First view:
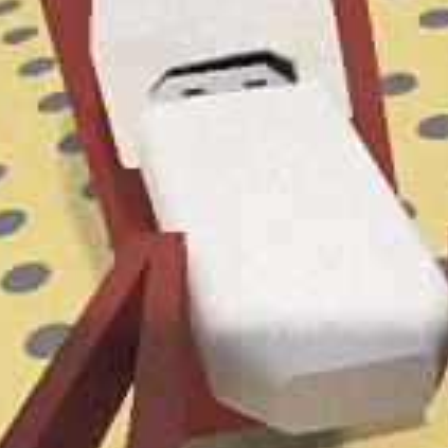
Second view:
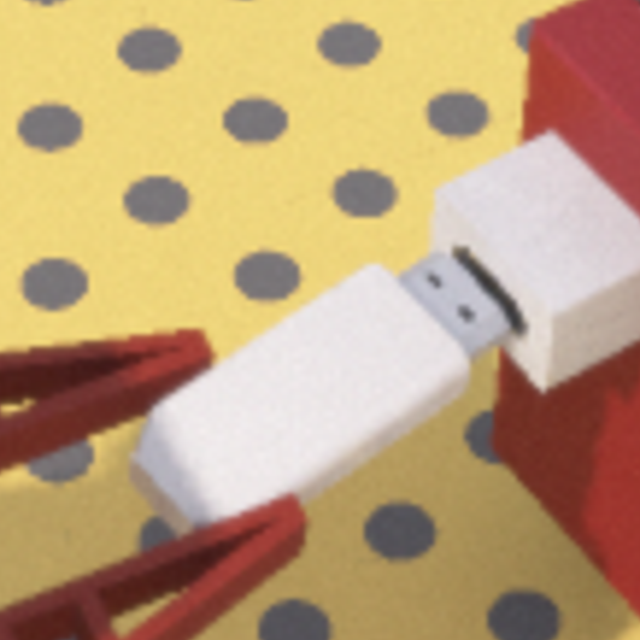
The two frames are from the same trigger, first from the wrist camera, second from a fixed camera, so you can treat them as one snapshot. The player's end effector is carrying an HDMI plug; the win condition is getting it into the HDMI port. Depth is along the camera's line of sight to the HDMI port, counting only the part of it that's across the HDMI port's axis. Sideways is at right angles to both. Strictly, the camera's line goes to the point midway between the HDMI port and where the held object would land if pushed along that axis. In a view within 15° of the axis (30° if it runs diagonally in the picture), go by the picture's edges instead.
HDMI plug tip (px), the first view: (217, 89)
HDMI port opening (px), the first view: (223, 83)
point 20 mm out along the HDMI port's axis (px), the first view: (241, 184)
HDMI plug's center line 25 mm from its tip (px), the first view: (275, 215)
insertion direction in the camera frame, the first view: [-0.07, -0.55, 0.83]
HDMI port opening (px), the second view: (489, 289)
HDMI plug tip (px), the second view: (472, 289)
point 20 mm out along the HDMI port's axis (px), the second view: (357, 357)
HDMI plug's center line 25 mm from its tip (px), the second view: (321, 392)
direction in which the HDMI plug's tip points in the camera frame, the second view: [0.73, -0.41, 0.55]
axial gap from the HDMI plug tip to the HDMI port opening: 2.1 mm
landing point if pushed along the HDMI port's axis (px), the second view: (486, 282)
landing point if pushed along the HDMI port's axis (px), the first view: (215, 80)
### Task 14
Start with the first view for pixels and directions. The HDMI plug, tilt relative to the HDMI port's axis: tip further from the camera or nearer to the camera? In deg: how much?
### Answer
further, 0.4°
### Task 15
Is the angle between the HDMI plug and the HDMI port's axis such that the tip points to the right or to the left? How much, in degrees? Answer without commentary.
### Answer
left, 7.3°
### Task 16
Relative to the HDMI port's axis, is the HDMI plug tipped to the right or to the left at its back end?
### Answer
right
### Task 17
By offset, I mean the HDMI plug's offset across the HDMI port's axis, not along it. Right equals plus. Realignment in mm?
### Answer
0.8 mm
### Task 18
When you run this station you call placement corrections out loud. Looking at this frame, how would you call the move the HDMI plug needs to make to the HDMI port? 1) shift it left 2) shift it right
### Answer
2
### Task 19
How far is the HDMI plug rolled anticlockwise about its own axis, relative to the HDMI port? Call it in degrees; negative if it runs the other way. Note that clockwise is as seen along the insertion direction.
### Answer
-8.6
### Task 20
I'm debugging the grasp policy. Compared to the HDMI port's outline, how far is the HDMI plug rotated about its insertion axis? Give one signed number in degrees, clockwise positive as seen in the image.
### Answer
8.6°
